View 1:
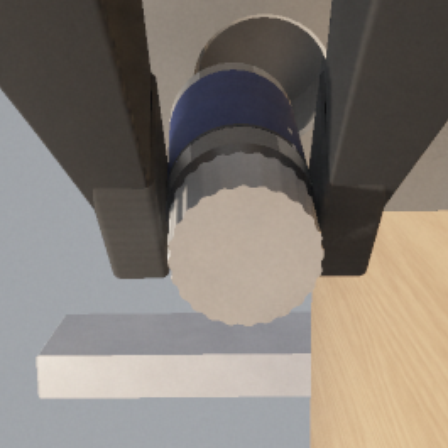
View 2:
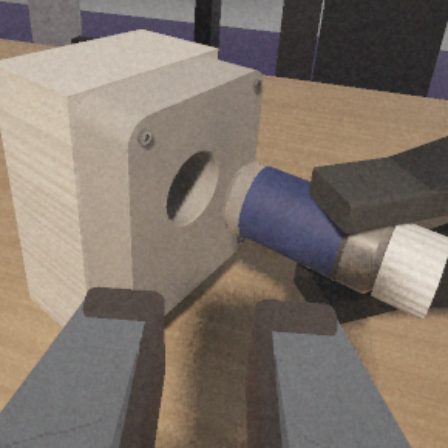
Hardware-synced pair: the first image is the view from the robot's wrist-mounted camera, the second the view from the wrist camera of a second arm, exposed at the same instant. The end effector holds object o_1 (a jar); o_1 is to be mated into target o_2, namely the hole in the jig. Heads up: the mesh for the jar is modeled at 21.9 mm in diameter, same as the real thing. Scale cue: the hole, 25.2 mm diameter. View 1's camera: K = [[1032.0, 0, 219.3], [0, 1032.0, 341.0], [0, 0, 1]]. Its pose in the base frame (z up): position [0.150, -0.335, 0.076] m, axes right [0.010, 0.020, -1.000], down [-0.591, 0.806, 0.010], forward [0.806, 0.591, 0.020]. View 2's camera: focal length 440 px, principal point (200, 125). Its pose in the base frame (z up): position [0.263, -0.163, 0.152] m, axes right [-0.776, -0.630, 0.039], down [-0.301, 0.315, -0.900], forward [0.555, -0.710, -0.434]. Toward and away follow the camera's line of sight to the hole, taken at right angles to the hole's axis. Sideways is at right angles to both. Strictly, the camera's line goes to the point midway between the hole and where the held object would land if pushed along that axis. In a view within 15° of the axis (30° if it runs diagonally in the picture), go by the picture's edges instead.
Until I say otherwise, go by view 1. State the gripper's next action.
Tilt the jar's back end 2.2° left and 5.1° farther from the camera, pivoting on its leading end. Shift the jar 6 mm right. Then slide it straight in.
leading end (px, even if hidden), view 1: (231, 120)
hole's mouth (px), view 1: (263, 83)
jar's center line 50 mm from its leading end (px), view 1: (244, 240)
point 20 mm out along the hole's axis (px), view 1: (265, 127)
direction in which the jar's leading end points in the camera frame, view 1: [-0.02, -0.52, 0.86]
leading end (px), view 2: (237, 192)
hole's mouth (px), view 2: (194, 188)
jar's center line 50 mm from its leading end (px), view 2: (412, 268)
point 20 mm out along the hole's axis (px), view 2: (244, 213)
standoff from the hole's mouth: 17 mm
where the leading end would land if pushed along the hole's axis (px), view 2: (195, 172)
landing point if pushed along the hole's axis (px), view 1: (231, 83)
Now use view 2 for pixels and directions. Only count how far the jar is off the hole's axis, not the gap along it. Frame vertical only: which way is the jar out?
Toward the top
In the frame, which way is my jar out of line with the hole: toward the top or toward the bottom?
top
